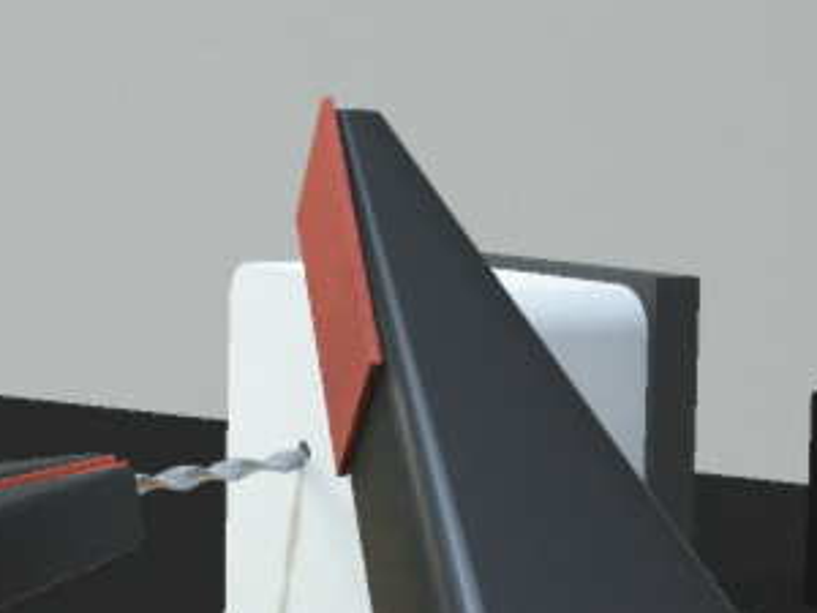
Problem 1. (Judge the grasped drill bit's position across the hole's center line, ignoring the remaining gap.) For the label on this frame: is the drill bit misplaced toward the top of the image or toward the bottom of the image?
Bottom
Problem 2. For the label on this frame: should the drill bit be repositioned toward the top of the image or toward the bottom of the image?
Top
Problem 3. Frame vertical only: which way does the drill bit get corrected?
Toward the top
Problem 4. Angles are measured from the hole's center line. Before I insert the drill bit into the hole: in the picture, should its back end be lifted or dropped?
Lifted
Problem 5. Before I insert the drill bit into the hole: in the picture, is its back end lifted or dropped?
Dropped
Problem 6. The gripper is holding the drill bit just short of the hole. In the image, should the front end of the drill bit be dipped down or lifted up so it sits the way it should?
down
